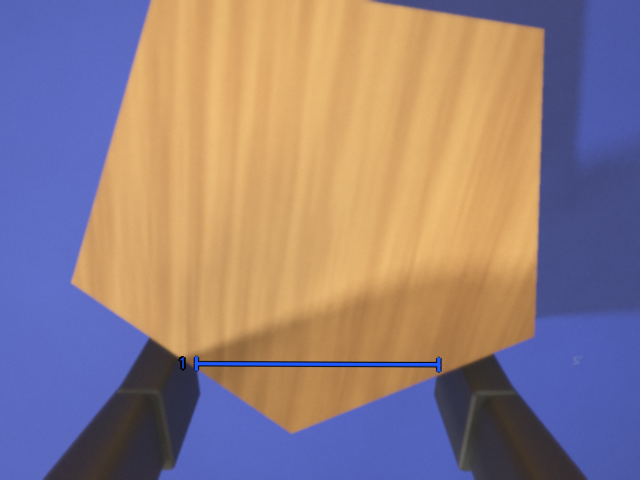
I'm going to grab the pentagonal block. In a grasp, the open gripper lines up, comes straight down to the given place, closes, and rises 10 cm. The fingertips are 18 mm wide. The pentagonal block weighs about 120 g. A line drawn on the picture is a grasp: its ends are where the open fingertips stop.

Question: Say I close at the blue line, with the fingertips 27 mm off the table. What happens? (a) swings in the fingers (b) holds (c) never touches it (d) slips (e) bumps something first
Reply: d
